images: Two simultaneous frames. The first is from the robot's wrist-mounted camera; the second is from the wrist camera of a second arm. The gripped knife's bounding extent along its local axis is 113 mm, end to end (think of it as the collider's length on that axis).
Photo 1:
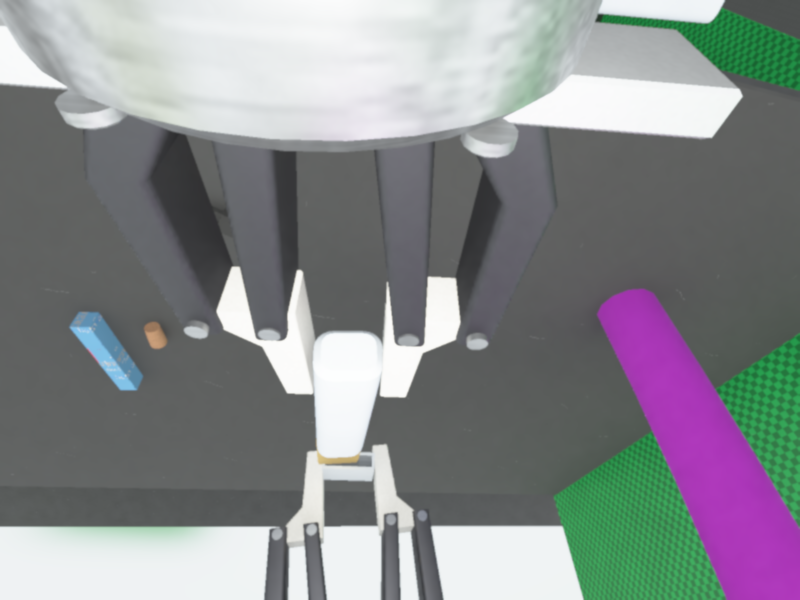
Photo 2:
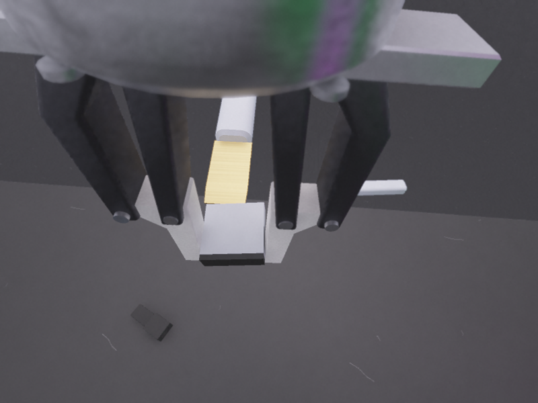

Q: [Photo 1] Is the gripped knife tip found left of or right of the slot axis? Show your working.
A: Leading end at (337, 462), slot at (348, 460)
Gap along the axis ≈ 1.2 mm
Pushed straight in, it lands at (337, 463)
Its miss has a component of 10.8 px left
Scale that way ≈ 2.05 px/mm
Offset = 10.8 / 2.05 = 5.3 mm
Answer: left
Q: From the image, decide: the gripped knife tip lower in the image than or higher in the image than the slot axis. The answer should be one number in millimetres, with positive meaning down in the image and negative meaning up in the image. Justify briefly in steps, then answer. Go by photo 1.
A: Leading end at (337, 462), slot at (348, 460)
Gap along the axis ≈ 1.2 mm
Pushed straight in, it lands at (337, 463)
Its miss has a component of 3.0 px down in the image
Scale that way ≈ 2.13 px/mm
Offset = 3.0 / 2.13 = 1.4 mm
Answer: 1.4
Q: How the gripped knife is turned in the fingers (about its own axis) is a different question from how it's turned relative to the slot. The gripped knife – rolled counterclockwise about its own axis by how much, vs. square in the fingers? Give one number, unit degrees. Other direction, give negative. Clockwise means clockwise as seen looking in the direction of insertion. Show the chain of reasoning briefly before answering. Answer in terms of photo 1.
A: Across its leading end, its midline runs from (318, 463) to (356, 461)
Square in the fingers, that would run from (318, 461) to (356, 463)
So it's rolled about 5° counterclockwise
Answer: 5
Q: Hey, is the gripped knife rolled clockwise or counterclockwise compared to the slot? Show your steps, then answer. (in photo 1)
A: Across its leading end, its midline runs from (318, 463) to (356, 461)
Matched to the slot, that would run from (318, 461) to (356, 463)
So it's rolled about 5° counterclockwise
Answer: counterclockwise
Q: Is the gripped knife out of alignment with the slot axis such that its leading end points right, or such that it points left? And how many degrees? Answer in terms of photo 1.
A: left, 2°
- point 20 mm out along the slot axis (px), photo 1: (349, 448)
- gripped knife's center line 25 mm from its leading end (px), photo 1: (339, 447)
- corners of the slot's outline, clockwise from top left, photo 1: (326, 453), (372, 455), (371, 467), (324, 465)
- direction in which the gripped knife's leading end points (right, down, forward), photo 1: [-0.16, 0.59, 0.79]
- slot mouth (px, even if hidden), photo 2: (236, 207)
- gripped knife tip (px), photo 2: (224, 204)
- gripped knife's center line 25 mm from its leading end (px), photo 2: (230, 160)
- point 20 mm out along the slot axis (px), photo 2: (239, 172)
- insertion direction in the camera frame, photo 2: [0.00, 0.86, -0.51]
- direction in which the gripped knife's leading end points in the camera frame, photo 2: [-0.04, 0.86, -0.50]
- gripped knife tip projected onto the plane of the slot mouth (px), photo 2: (224, 206)
